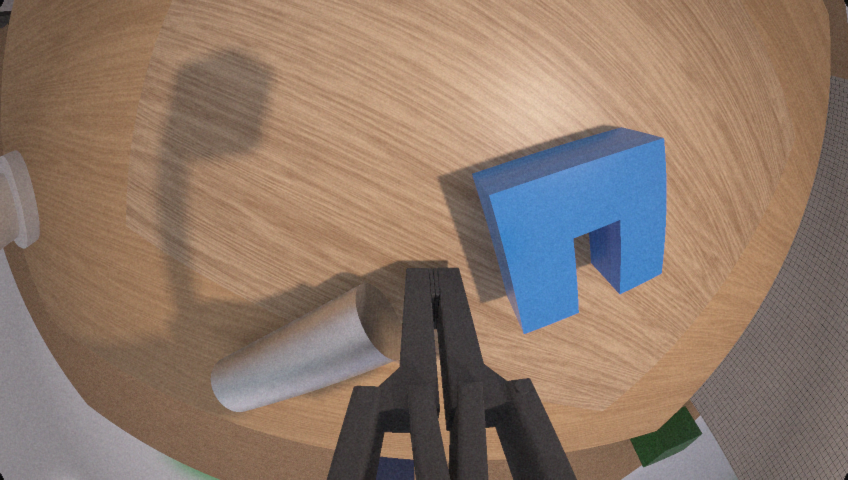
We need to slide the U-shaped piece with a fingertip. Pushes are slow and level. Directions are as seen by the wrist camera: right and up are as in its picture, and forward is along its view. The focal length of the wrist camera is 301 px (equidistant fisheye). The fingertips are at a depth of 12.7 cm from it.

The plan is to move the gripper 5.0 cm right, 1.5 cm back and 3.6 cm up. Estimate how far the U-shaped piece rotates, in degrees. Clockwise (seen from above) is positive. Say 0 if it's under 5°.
18

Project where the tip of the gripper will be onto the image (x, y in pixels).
(557, 200)

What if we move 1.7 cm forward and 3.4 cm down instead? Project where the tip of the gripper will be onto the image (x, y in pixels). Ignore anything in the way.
(430, 348)
